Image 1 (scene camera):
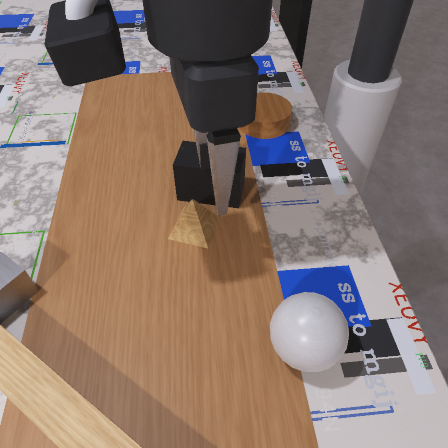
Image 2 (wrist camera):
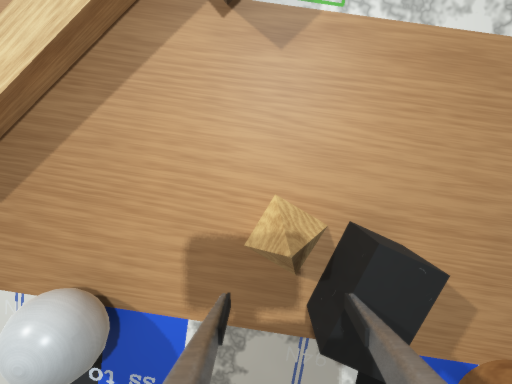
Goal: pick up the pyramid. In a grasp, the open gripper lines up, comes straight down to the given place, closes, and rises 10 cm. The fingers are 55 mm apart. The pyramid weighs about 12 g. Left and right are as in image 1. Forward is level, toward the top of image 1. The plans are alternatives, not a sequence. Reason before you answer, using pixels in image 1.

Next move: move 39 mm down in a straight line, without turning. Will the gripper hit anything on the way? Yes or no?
Path of the gripper's tip: (212, 189) to (213, 219)
Height above the table: 49 mm to 10 mm
After 3 mm, a finger hits the plastic block at (208, 169).
Answer: Yes

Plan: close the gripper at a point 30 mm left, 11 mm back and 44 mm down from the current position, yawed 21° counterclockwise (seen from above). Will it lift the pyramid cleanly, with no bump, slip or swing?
Open fingertips: (165, 214) and (197, 250)
Their height above the table: 5 mm
Way in: clear.
The fingers overlap it by 18 mm from their tips.
They meet a corner or a slope.
That's too steep for friction to hold.
Answer: No

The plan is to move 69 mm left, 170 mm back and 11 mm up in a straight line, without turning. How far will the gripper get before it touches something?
Path of the gripper's tip: (212, 189) to (82, 386)
Height above the table: 49 mm to 60 mm
Nothing is in the way.
Answer: All the way

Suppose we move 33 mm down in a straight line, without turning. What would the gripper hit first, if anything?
Path of the gripper's tip: (212, 189) to (213, 215)
Height above the table: 49 mm to 16 mm
After 3 mm, a finger hits the plastic block at (208, 169).
Answer: The plastic block
